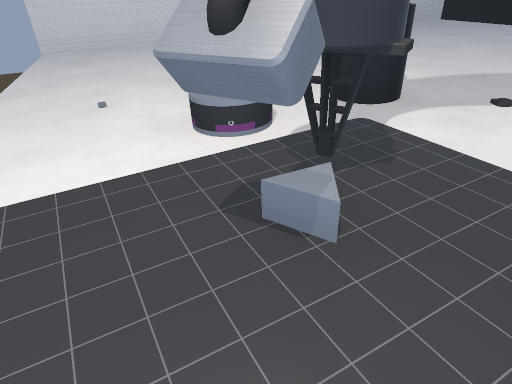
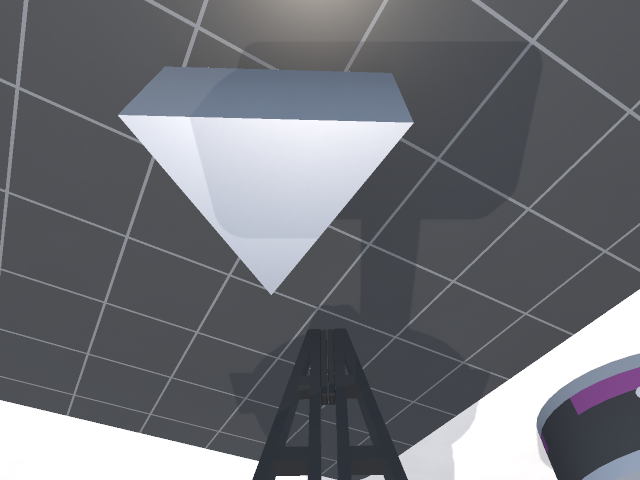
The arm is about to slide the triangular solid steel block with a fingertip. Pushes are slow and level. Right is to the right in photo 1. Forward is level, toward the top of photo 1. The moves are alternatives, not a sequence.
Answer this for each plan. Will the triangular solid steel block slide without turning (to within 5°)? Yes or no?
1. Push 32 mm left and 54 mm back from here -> No
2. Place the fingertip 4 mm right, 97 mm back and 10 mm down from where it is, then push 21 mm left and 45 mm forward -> Yes
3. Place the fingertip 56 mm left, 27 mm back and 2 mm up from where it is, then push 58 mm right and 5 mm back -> No
